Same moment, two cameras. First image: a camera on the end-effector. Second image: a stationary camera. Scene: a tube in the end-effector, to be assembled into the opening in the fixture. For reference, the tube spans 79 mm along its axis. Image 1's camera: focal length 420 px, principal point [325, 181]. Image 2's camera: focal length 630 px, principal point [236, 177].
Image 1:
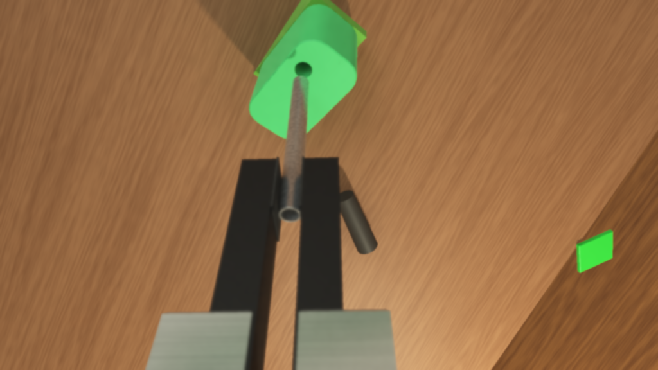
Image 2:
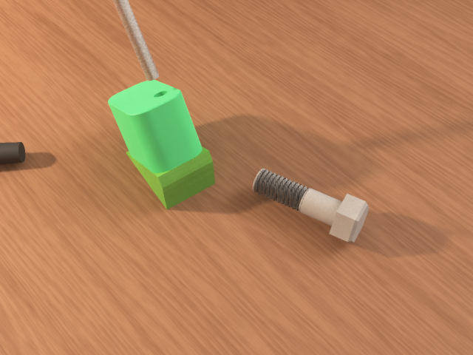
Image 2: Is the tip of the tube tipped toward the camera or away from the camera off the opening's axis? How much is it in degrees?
3° away

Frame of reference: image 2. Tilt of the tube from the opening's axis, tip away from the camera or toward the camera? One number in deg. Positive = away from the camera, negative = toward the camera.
3

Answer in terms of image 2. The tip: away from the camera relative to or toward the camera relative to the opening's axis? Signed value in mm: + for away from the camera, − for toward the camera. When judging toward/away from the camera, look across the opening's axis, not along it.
0.5

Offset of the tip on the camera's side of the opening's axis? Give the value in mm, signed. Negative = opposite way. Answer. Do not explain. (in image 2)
-0.5
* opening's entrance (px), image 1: [303, 69]
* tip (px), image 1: [300, 83]
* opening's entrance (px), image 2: [160, 94]
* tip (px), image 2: [153, 77]
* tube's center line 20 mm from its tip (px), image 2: [139, 46]
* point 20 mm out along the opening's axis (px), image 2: [148, 62]
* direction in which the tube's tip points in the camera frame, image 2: [0.32, 0.82, 0.48]
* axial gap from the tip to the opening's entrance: 10.4 mm
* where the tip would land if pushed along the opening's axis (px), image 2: [159, 94]
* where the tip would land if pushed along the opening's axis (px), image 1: [303, 71]

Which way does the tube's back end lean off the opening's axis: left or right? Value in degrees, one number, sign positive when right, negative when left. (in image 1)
3

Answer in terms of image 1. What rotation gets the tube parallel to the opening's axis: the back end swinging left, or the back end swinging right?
left
